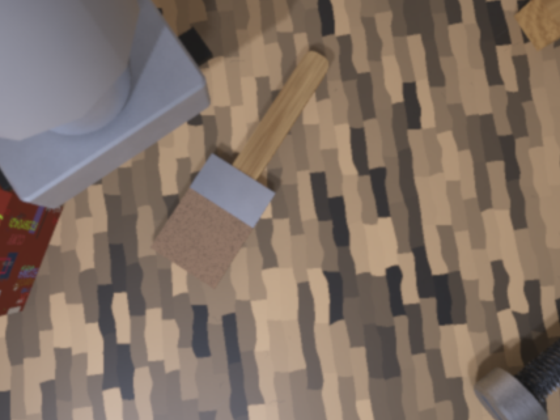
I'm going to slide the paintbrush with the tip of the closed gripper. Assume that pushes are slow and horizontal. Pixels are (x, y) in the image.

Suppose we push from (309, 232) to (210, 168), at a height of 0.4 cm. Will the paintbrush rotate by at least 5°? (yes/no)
yes
